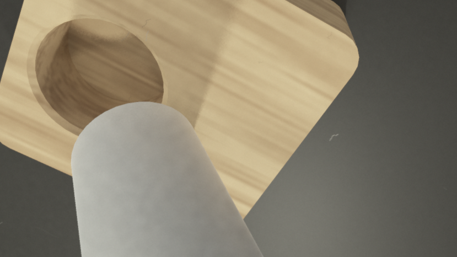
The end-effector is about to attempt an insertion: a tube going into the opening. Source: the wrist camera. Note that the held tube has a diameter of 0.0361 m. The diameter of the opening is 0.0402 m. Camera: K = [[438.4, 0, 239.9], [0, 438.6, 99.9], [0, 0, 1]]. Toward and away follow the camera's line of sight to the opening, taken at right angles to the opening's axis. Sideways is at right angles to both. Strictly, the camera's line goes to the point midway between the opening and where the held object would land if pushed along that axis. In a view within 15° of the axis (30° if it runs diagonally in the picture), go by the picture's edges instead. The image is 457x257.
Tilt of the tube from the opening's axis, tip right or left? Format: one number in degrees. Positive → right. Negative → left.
-23.3
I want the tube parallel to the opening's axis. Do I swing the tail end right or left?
left
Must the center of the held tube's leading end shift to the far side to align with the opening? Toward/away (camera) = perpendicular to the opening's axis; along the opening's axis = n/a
no
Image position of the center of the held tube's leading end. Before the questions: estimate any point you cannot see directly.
(137, 155)
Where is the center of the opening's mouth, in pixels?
(97, 83)
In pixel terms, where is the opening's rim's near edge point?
(126, 33)
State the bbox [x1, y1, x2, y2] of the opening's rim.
[32, 20, 162, 138]
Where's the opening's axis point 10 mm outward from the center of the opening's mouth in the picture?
(84, 99)
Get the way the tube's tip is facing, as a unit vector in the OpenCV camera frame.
[-0.38, -0.48, 0.79]
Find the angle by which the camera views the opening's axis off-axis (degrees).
34.8°
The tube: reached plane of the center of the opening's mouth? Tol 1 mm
no
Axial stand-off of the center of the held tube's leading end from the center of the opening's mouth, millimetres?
14.2 mm
